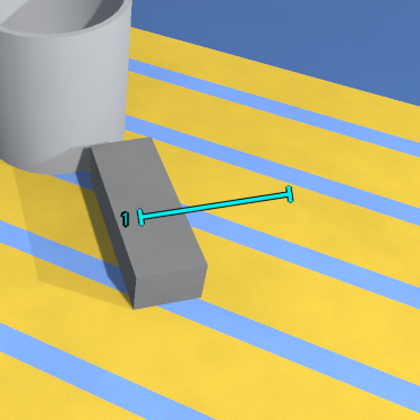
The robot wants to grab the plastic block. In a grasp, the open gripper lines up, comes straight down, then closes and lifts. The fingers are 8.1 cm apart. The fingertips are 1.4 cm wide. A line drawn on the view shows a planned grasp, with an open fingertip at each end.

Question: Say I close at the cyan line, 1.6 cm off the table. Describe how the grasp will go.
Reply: A finger hits the plastic block on the way in.
